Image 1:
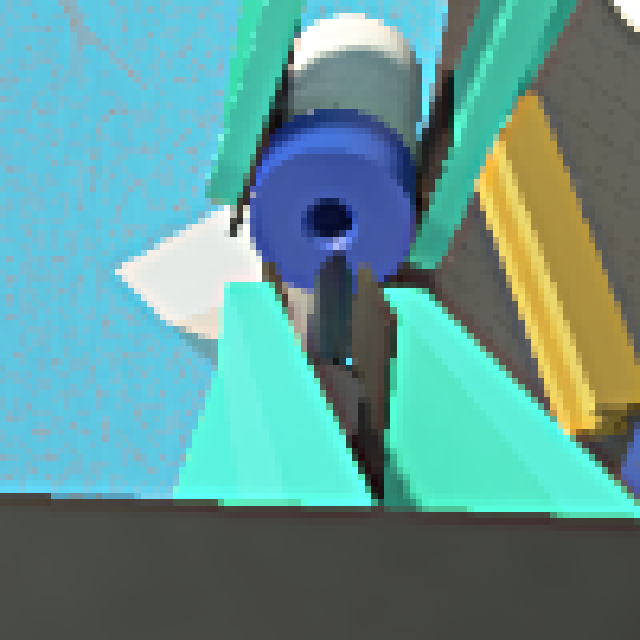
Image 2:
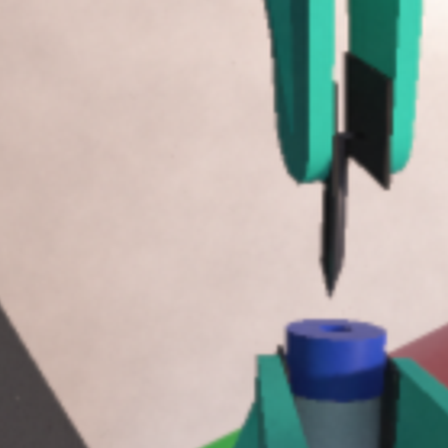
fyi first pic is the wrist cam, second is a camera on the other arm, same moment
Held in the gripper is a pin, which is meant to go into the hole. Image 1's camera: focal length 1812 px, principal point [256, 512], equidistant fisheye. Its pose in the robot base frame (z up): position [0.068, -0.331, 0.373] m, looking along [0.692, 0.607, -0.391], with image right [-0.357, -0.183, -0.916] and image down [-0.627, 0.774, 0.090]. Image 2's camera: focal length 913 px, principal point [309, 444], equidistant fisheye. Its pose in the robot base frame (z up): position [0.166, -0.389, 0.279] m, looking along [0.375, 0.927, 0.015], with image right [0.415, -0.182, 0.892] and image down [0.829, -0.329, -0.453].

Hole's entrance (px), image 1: [330, 224]
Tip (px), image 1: [339, 251]
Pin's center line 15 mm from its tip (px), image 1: [327, 331]
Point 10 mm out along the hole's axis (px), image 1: [322, 273]
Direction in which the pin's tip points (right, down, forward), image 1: [0.11, -0.60, 0.79]
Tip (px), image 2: [329, 297]
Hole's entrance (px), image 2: [336, 328]
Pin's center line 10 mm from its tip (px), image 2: [333, 236]
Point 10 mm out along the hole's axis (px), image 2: [339, 268]
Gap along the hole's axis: 5.1 mm
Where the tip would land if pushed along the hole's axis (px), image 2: [328, 328]
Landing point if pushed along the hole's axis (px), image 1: [342, 227]
